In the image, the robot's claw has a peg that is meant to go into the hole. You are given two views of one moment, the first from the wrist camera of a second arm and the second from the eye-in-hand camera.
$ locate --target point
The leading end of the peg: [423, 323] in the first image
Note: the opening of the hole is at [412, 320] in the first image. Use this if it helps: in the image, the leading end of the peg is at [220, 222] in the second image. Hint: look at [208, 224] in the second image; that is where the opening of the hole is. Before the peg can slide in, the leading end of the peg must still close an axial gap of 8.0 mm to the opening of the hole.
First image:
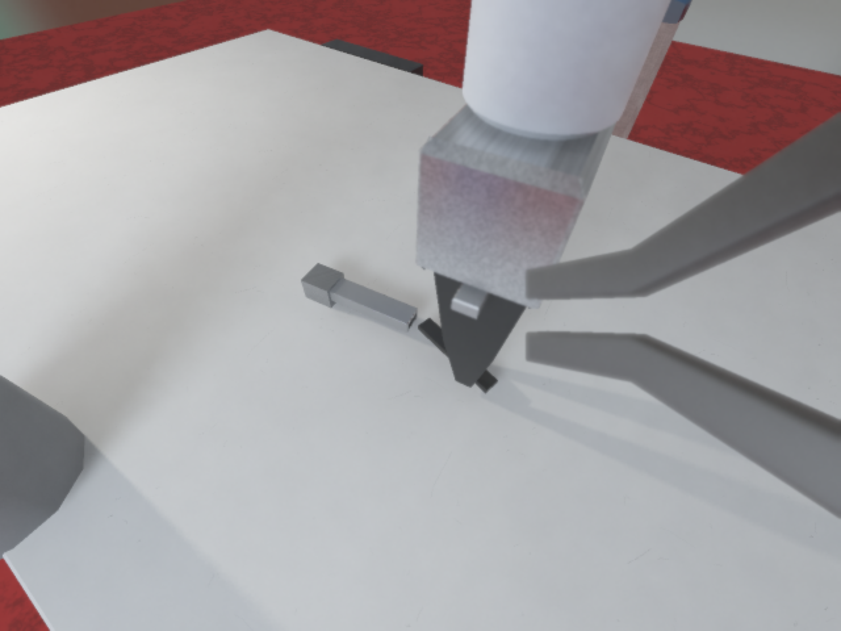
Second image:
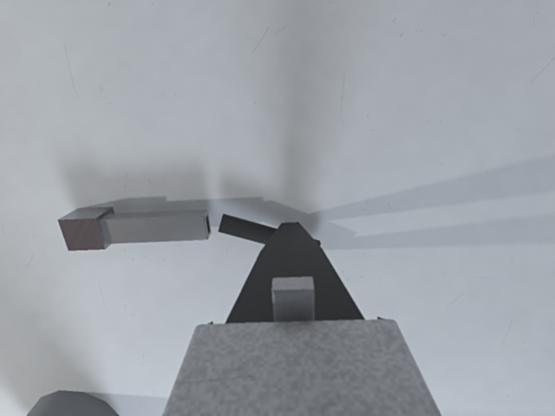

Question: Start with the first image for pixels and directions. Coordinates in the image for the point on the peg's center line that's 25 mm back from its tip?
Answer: [448, 346]
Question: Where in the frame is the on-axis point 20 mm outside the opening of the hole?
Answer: [438, 331]
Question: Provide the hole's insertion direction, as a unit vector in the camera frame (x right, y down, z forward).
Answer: [-0.89, -0.37, 0.26]
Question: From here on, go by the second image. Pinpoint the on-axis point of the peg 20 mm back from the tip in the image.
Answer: [252, 231]
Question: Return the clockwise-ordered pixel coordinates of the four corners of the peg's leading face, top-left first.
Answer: [223, 213], [218, 228], [217, 232], [222, 216]
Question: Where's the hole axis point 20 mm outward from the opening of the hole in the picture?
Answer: [240, 223]
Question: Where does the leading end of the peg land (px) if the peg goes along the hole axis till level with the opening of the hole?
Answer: [207, 223]
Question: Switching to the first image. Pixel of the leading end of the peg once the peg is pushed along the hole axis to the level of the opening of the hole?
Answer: [413, 318]
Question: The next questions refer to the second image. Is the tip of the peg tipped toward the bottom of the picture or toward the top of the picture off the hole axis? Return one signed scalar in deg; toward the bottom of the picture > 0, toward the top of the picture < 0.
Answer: -18
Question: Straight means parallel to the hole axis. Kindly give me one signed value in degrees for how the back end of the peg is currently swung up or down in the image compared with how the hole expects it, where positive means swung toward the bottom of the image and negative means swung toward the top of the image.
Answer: +18°
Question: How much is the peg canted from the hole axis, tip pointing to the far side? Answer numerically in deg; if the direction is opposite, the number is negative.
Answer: -12
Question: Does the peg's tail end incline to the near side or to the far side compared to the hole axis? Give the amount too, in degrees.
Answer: 12° to the far side
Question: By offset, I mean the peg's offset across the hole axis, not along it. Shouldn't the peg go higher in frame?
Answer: No
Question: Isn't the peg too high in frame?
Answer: Yes
